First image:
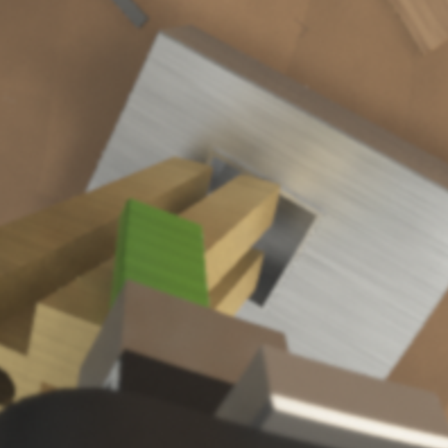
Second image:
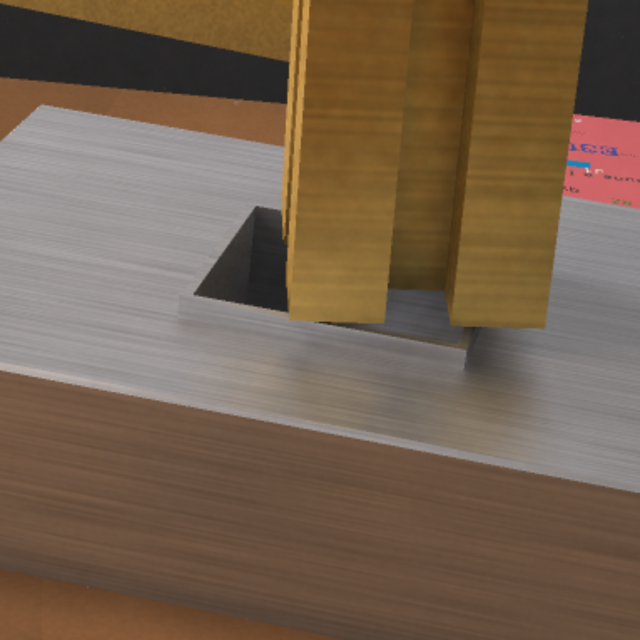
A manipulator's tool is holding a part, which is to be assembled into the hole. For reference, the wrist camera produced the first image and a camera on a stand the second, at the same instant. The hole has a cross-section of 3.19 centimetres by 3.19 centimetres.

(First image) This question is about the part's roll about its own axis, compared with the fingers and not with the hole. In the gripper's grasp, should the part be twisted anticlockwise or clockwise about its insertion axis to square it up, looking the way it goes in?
Clockwise

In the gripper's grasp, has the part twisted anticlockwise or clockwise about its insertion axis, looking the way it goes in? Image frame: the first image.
Anticlockwise

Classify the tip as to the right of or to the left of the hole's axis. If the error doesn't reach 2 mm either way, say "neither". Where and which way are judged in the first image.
left

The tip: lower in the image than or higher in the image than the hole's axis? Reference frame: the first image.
higher

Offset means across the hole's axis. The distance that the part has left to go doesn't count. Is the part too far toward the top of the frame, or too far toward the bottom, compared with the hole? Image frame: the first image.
Too far toward the top

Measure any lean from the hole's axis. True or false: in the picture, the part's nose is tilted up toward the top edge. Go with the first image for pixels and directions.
False

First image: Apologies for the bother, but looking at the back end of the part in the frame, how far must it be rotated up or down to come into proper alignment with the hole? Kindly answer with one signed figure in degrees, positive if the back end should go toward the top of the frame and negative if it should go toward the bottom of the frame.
-5°

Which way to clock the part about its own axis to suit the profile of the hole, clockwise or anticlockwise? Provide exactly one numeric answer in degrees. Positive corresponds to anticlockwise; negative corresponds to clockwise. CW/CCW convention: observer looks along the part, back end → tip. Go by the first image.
-15

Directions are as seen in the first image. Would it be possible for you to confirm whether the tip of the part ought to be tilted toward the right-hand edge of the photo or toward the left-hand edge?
It ought to be tilted toward the right-hand edge.

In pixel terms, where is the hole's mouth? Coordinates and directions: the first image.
[238, 233]

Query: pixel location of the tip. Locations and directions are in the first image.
[214, 222]

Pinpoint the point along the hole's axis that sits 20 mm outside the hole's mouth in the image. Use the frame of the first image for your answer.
[214, 258]

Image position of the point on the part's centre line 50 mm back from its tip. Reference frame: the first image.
[150, 272]

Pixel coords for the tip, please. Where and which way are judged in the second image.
[407, 263]

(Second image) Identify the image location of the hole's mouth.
[350, 270]

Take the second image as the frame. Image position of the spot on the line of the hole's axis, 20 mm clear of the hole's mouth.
[369, 116]

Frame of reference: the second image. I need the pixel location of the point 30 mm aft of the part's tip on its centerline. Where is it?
[429, 33]

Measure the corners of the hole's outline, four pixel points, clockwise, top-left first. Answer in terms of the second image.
[255, 205], [496, 248], [457, 343], [192, 295]

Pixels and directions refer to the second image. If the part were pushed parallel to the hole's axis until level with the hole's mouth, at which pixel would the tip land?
[405, 281]

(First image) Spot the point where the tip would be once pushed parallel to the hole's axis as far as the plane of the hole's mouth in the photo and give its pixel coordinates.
[217, 220]
